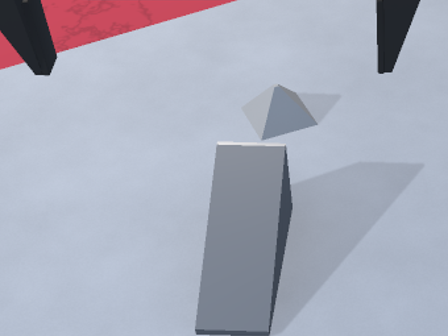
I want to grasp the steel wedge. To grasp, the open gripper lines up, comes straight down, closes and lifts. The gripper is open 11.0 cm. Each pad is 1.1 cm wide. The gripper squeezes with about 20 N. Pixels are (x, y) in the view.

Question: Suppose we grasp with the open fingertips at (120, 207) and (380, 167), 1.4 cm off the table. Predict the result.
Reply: It's held firmly, and lifts cleanly.
